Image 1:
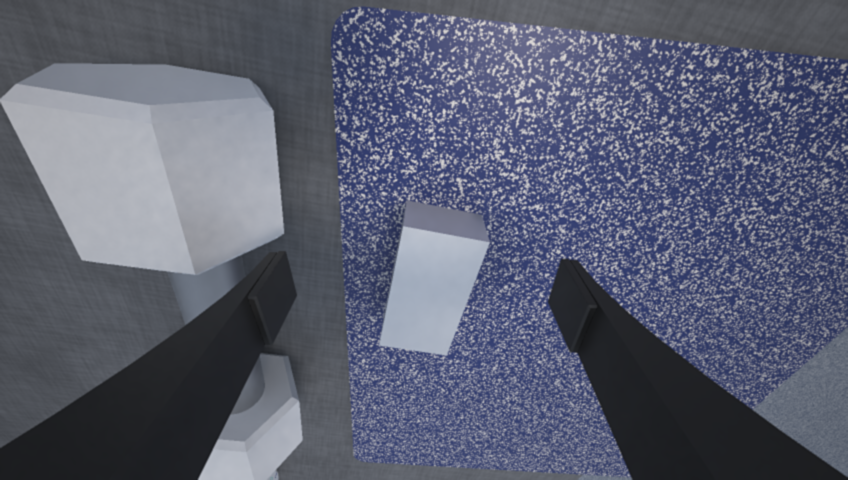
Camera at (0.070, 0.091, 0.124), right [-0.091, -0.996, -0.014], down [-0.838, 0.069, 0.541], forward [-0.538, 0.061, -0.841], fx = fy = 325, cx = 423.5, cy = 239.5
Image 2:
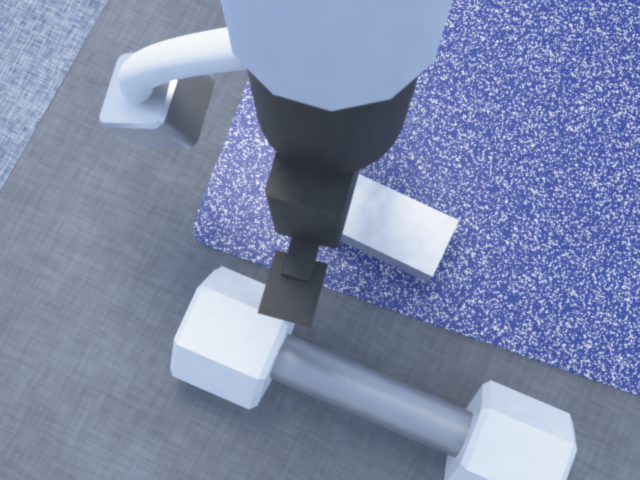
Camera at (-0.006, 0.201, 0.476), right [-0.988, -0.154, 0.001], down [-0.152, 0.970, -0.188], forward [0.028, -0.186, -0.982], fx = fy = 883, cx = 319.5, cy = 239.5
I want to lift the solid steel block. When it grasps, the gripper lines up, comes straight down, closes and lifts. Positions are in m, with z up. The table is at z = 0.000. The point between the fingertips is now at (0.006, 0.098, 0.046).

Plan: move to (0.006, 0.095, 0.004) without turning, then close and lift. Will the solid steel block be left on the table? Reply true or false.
false
